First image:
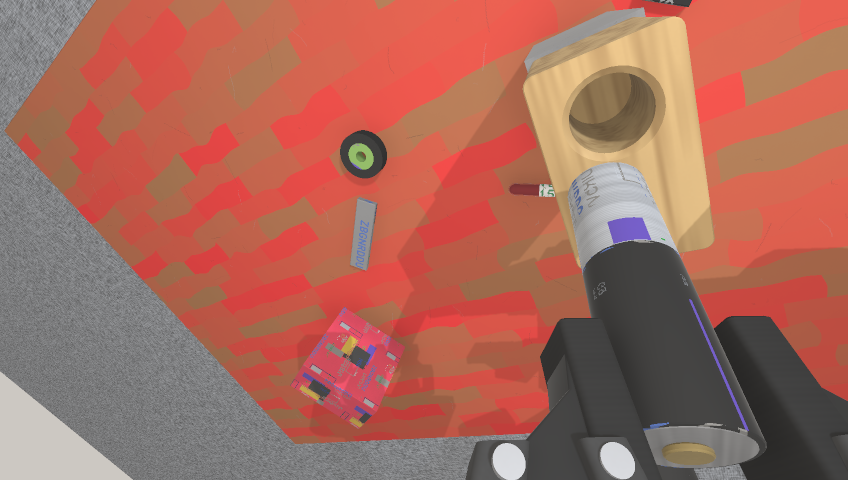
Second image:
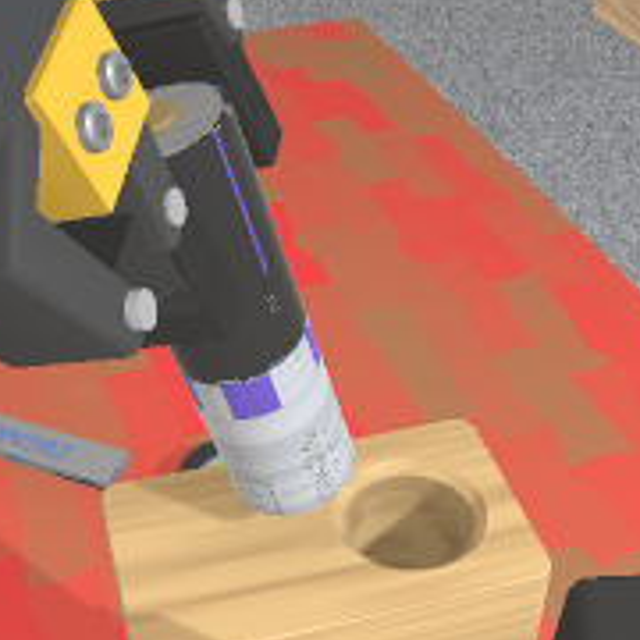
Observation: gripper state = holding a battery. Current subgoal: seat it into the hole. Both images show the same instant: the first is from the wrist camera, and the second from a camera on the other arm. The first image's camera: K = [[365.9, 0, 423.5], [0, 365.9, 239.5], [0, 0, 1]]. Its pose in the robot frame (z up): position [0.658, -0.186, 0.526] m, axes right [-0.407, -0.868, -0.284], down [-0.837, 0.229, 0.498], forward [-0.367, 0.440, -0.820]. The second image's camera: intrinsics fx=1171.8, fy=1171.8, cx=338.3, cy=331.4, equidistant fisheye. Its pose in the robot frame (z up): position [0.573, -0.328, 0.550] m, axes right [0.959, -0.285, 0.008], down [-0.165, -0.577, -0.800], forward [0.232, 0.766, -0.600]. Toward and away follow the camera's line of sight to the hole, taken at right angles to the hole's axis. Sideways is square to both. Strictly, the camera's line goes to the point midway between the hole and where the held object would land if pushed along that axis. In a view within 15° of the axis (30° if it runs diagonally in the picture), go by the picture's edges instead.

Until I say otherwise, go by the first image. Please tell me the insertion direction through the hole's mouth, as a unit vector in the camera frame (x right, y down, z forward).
[0.28, -0.50, 0.82]

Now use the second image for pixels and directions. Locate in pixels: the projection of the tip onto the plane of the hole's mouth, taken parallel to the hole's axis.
[295, 507]

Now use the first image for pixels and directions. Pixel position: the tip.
[605, 191]

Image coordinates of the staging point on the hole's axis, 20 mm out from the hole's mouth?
[622, 134]

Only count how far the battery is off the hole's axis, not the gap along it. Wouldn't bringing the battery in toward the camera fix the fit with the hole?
Yes

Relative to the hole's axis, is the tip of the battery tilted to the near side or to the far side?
Near side

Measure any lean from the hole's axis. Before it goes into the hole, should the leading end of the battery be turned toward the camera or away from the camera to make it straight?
away

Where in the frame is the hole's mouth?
[611, 116]

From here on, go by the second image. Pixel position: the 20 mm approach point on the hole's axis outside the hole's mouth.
[415, 426]

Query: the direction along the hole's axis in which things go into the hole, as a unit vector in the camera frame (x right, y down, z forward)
[-0.01, 0.80, 0.60]

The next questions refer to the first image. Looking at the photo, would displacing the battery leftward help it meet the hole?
No

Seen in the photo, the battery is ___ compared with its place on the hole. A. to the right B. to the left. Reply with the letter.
B

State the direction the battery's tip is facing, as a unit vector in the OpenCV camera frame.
[0.15, -0.70, 0.70]

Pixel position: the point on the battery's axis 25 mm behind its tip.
[624, 252]

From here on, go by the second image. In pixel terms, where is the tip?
[294, 468]

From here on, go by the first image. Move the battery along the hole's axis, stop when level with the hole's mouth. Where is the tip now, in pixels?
[601, 180]

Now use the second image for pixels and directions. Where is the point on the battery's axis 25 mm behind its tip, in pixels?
[251, 364]

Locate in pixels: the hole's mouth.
[409, 512]

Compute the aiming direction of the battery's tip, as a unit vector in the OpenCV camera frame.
[0.24, 0.72, 0.65]
